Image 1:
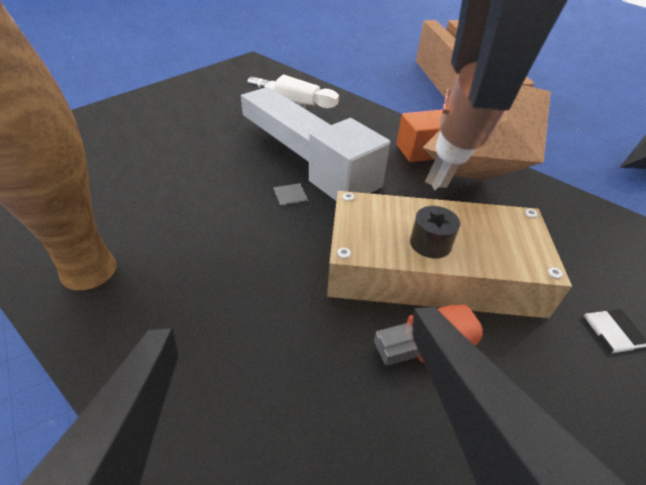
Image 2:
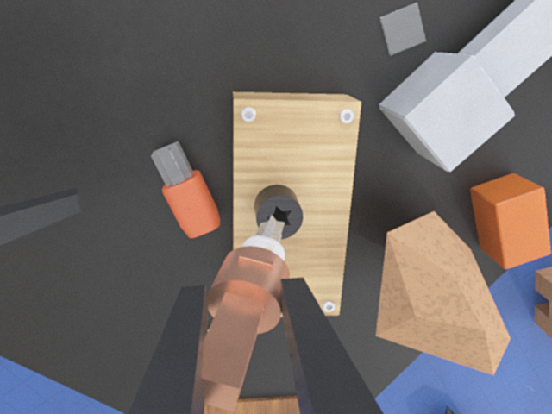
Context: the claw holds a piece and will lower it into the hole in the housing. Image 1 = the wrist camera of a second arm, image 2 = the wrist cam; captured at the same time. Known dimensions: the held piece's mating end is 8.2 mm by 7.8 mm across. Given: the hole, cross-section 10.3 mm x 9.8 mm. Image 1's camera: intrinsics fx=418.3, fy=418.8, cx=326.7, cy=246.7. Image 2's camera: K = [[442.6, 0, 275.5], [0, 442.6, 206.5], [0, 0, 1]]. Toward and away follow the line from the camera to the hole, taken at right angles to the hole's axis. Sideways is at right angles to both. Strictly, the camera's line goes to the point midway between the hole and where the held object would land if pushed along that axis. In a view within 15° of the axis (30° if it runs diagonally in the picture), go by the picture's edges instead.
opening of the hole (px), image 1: (438, 219)
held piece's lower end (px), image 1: (436, 182)
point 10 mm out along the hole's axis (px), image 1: (443, 200)
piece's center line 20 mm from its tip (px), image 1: (455, 144)
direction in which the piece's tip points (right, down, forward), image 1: [-0.10, 0.49, 0.86]
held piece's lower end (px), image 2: (273, 226)
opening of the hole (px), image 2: (279, 218)
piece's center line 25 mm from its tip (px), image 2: (258, 266)
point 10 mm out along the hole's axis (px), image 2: (282, 228)
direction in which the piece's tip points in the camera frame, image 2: [0.16, -0.42, 0.89]
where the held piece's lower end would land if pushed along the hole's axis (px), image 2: (267, 203)
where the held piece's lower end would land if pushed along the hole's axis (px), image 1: (423, 226)

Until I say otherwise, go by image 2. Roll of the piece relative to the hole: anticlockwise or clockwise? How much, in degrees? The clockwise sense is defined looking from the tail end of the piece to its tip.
9.5° clockwise

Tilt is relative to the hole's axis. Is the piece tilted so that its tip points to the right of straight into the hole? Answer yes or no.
yes

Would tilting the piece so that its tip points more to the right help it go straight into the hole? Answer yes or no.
no

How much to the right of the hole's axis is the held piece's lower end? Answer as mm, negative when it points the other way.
-3.0

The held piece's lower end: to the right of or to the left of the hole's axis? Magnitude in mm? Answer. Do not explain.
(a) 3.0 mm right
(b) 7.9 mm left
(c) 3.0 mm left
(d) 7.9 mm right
c

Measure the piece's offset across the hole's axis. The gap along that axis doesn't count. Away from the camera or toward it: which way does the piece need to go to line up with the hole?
away

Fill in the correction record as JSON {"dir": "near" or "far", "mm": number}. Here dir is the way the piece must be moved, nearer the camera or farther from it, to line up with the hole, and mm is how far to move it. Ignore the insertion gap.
{"dir": "far", "mm": 7.4}

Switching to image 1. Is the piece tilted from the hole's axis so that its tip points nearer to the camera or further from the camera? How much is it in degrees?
13.7° further

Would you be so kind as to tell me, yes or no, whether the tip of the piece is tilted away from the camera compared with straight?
Yes

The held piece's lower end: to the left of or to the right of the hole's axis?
left

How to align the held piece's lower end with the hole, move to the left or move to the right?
right
